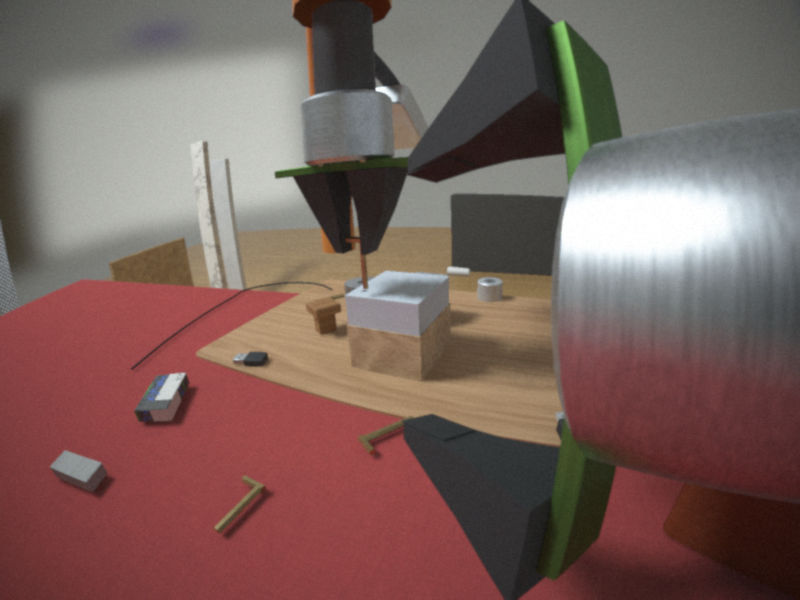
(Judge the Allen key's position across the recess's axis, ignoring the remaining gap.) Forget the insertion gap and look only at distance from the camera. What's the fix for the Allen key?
Move it away from the camera.
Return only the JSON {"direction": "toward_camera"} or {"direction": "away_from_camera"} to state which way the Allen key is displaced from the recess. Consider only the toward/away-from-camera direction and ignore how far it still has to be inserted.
{"direction": "toward_camera"}
